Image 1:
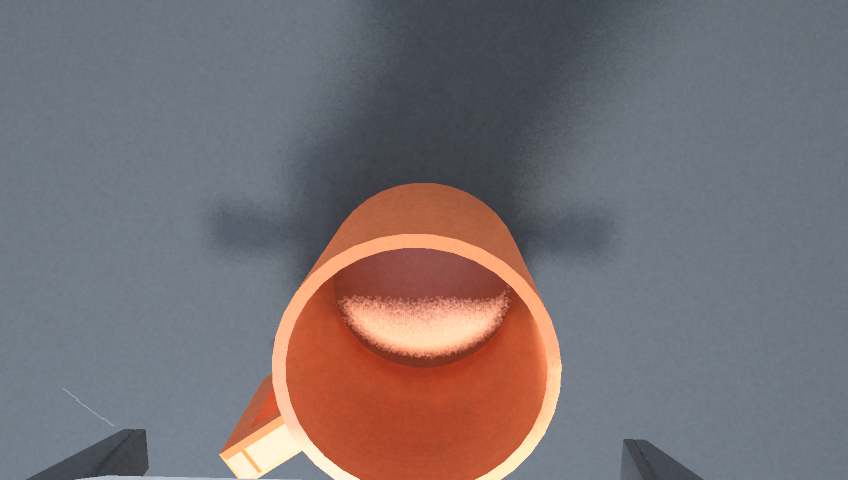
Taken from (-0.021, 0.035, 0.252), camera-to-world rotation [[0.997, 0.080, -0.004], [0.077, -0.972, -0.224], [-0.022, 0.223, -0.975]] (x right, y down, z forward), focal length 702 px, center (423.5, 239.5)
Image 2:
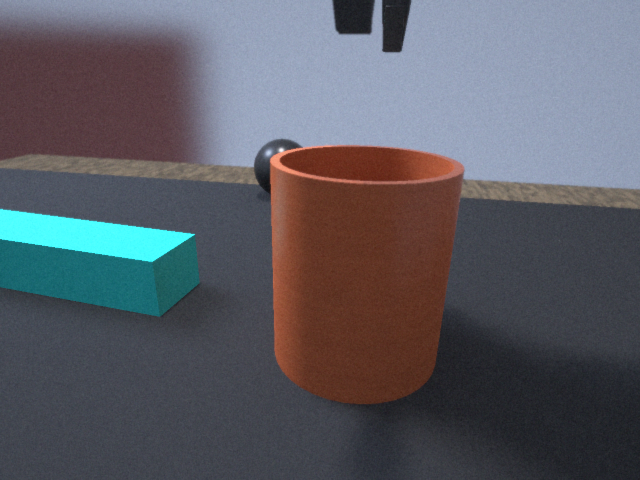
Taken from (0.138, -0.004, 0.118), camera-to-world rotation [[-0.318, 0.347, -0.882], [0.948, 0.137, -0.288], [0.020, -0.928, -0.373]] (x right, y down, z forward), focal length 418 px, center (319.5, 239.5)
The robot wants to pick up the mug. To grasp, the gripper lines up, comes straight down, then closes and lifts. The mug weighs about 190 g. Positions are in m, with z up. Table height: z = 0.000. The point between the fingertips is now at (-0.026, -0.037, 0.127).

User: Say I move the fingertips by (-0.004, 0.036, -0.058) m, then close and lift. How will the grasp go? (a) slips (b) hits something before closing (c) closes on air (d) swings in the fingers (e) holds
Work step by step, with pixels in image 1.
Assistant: Open fingertips: (220, 213) and (570, 218)
Their height above the table: 0.069 m
Way in: clear.
The fingers overlap it by 0.017 m from their tips.
They meet a corner or a slope.
That's too steep for friction to hold.
Answer: a
